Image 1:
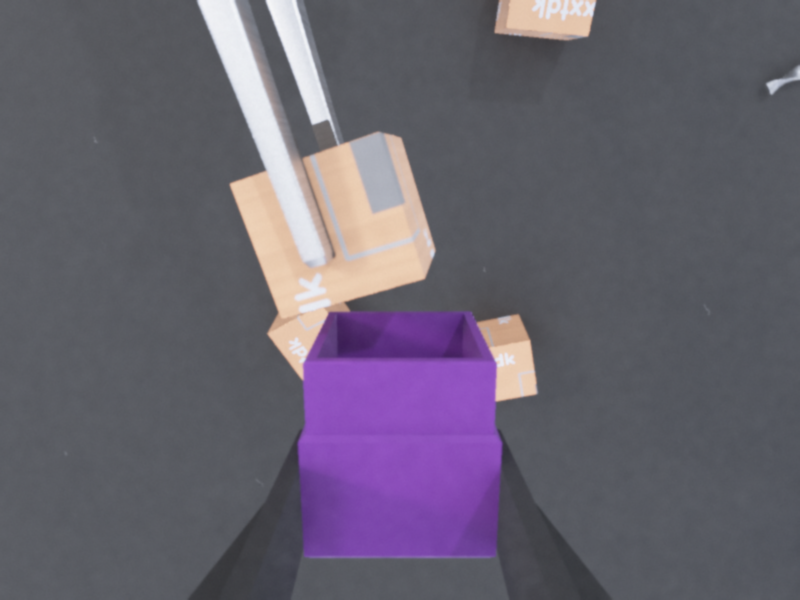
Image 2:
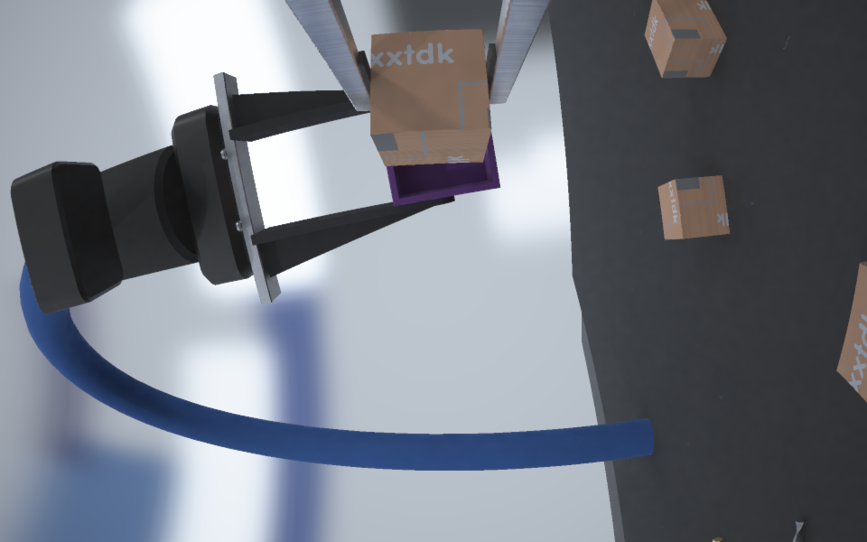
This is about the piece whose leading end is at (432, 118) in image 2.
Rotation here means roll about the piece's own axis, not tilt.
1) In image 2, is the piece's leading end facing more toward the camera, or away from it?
away
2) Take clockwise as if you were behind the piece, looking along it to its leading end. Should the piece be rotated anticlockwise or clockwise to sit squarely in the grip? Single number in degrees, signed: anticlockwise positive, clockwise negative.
0
